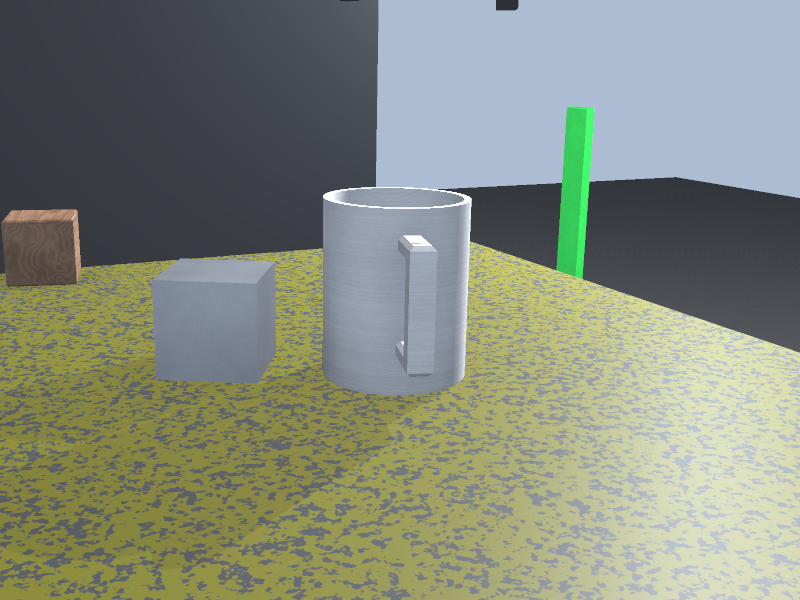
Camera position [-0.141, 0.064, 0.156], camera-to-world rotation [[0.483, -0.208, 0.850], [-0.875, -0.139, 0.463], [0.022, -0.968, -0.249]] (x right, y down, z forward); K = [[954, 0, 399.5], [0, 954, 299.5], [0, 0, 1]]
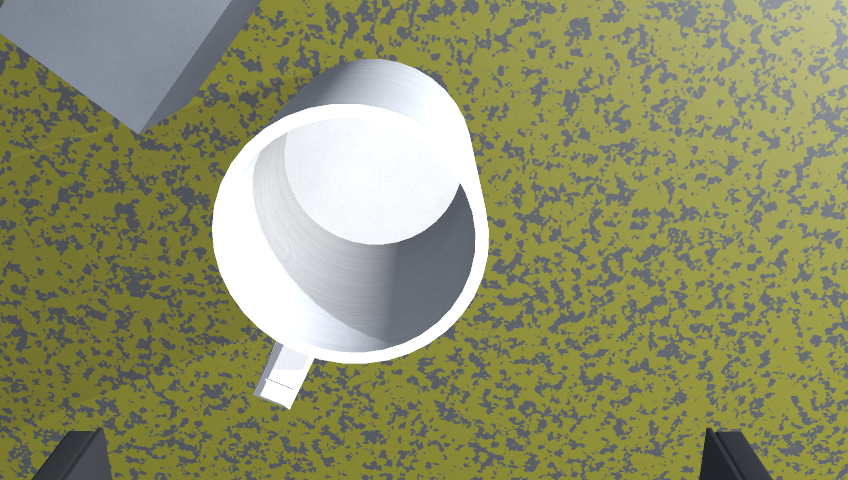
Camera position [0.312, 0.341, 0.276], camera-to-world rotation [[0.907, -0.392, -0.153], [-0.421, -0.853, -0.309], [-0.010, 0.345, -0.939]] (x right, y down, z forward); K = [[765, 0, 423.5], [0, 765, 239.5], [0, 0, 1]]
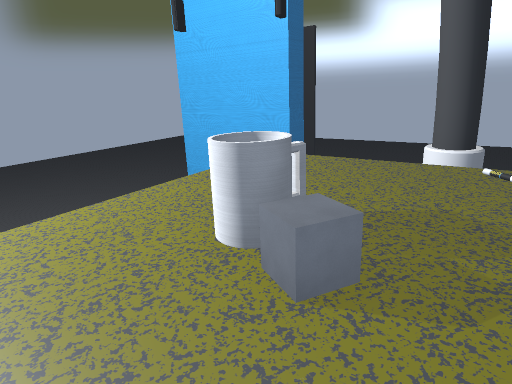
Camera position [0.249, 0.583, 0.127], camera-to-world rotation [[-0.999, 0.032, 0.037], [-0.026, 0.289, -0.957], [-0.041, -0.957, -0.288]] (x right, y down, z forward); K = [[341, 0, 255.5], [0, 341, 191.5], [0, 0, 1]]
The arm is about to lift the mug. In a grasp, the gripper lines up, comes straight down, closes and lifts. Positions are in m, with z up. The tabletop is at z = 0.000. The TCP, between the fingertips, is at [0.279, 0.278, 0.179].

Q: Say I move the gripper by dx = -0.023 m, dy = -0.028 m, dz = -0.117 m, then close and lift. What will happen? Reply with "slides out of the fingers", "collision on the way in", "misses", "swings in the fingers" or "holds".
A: holds

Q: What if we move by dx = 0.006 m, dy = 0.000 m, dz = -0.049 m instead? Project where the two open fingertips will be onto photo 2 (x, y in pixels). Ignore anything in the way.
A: [227, 305] and [653, 304]

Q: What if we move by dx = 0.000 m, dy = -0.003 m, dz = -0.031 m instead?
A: [180, 370] and [652, 369]

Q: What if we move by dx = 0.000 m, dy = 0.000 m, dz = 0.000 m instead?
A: [108, 458] and [699, 459]

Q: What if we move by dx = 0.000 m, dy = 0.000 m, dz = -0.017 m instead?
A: [147, 399] and [669, 399]

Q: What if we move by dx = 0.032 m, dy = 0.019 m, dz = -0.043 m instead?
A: [283, 186] and [754, 185]
